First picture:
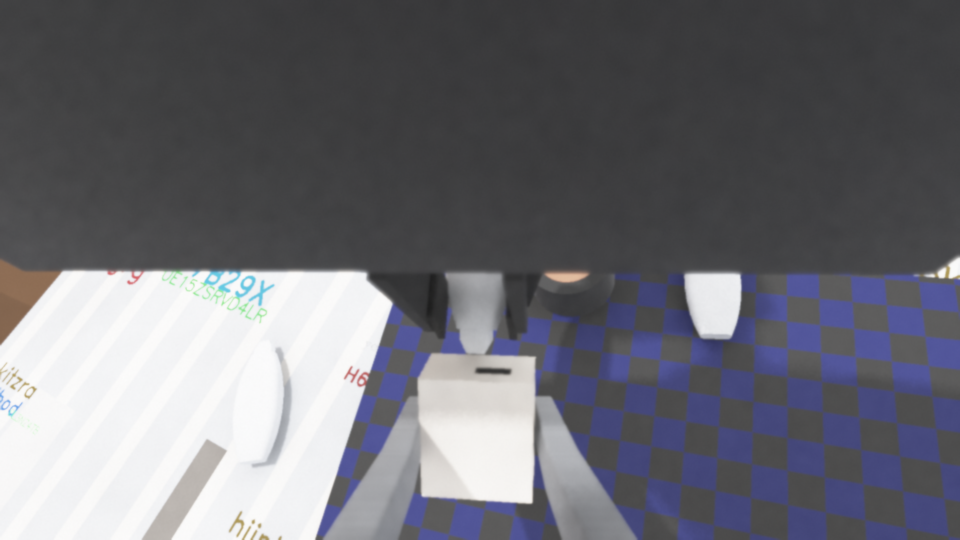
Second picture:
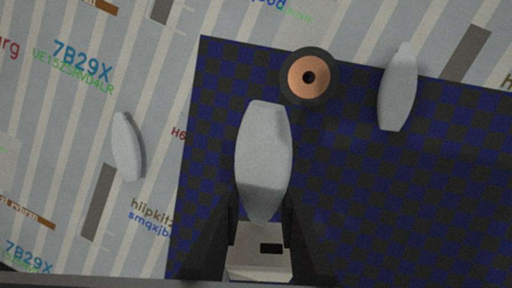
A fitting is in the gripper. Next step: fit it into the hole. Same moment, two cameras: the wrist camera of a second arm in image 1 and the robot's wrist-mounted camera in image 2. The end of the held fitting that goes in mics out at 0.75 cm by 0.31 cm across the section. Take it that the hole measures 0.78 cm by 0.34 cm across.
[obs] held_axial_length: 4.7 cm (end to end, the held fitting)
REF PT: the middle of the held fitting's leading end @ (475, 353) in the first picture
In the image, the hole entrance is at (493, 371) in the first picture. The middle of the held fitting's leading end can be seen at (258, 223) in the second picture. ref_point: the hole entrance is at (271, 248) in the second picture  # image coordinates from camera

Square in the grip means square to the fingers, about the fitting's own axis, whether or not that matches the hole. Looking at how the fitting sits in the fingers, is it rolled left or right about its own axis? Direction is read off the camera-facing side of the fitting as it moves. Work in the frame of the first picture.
left
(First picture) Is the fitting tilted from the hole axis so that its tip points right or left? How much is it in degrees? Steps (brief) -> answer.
Tip at (475, 353)
10 mm back along its center line: (477, 311)
If it were straight, that would be at (474, 313)
The difference has a component of 2.4 px right
At about 4.23 px/mm, that's 2.4 / 4.23 = 0.6 mm
Its tail end leans asin(0.6 / 10) = 3° that way, so its tip points left
Final answer: 3° left
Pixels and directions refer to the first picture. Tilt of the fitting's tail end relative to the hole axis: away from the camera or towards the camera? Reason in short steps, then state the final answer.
If it were straight, the fitting would be seen about 69° from end-on
It's seen about 89° from end-on
Its tail end leans 89 - 69 = 20° away from the camera, so its tip points towards the camera
Final answer: away
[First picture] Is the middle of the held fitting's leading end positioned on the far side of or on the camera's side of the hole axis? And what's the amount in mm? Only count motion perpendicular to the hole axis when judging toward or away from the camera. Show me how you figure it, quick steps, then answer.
The first picture: tip at (475, 353), hole at (493, 371)
The second picture: tip at (258, 223), hole at (271, 248)
Let g be the gap along the axis, d the offset away from the first picture's camera, and s the offset to the right in the first picture
s ≈ -4.1 mm
In the first picture it looks 4.1 mm out along the axis: 0.92 g + 0.39 d + 0.01 s = 4.1
In the second picture it looks 7.0 mm out along the axis: 0.27 g + 0.91 d + 0.33 s = 7.0
Solving: g = 0.7 mm, d = 9.0 mm
Final answer: 9.0 mm to the far side
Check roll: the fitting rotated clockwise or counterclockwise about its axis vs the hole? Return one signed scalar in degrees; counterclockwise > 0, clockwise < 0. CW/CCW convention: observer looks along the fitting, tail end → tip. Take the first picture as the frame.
-22
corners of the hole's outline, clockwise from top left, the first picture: (476, 367), (511, 368), (510, 374), (474, 373)
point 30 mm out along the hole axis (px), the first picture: (492, 237)
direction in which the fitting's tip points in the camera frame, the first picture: [-0.05, 0.99, -0.13]
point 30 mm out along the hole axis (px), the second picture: (279, 216)
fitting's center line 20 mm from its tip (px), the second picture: (261, 182)
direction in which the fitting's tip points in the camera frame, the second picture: [-0.05, 0.85, 0.53]
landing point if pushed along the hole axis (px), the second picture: (258, 224)
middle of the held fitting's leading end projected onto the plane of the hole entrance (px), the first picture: (475, 356)
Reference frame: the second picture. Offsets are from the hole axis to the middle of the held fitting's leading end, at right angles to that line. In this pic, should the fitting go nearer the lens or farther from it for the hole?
Nearer
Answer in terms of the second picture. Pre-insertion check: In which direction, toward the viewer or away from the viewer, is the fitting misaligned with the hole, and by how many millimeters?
Away from the viewer, 7.8 mm
